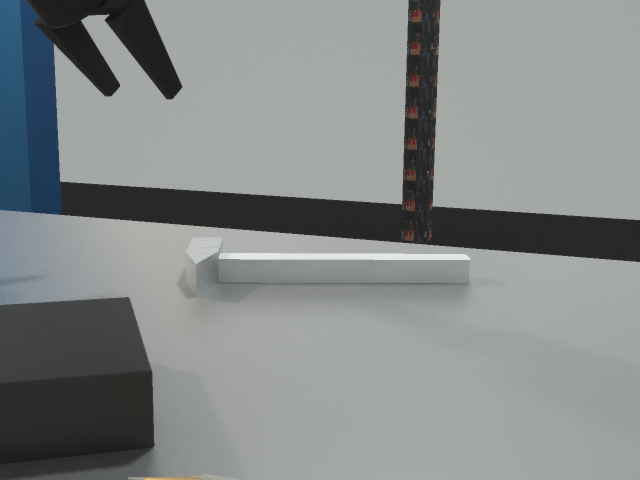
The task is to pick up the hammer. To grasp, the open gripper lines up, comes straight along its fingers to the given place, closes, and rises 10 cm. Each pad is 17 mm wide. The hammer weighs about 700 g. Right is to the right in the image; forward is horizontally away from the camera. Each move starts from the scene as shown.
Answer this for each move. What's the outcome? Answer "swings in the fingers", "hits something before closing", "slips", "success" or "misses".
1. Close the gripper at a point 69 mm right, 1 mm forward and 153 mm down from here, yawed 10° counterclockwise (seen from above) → hits something before closing
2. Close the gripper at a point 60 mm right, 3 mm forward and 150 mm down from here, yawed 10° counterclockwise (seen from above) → slips
